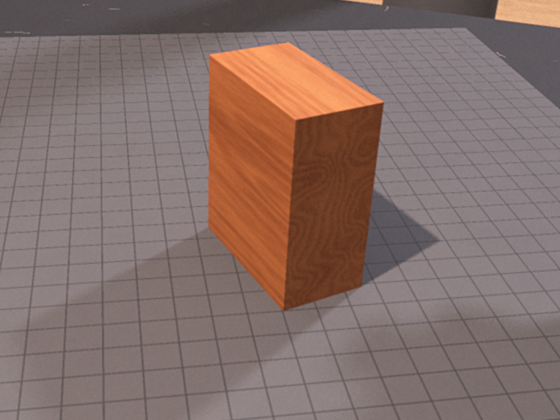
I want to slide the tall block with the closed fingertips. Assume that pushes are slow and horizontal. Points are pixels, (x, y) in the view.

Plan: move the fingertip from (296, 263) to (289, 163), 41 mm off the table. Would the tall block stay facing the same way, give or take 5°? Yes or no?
Yes
